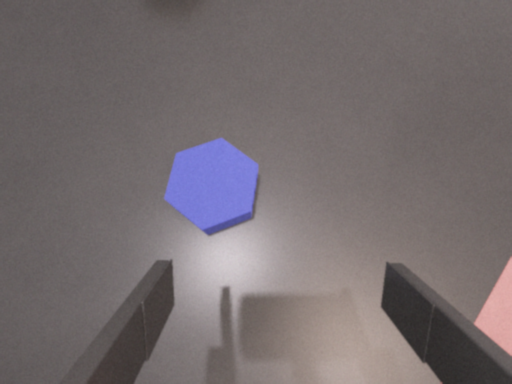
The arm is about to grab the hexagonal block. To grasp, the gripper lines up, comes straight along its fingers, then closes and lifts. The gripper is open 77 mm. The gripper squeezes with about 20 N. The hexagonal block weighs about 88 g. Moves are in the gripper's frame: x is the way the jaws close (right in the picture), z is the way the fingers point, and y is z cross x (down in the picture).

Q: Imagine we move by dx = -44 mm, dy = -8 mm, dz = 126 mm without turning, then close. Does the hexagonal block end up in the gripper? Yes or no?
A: Yes

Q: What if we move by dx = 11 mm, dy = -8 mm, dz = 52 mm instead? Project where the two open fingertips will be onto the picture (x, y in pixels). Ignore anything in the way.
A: (220, 219) and (359, 221)

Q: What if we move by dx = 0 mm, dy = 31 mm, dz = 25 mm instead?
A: (192, 313) and (350, 314)

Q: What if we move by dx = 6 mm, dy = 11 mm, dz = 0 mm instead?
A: (189, 308) and (394, 310)

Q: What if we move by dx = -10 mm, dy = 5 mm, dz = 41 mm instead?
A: (178, 248) and (325, 250)

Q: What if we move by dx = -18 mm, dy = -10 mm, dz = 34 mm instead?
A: (155, 225) and (314, 227)

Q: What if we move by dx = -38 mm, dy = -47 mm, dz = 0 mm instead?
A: (50, 150) and (284, 154)

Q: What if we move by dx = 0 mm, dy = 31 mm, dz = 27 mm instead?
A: (192, 310) and (350, 312)
